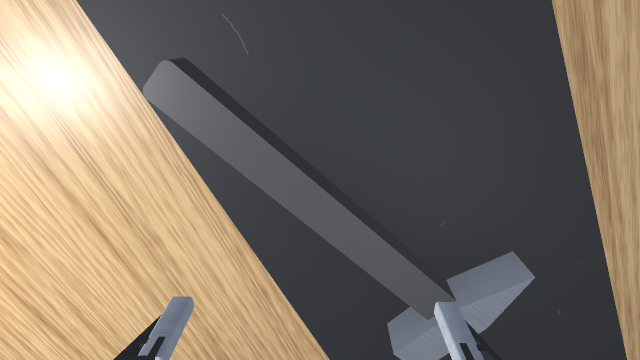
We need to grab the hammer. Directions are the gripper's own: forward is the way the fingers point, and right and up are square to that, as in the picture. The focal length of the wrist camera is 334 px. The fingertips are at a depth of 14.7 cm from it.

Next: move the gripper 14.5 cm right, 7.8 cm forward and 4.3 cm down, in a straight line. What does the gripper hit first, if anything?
The hammer
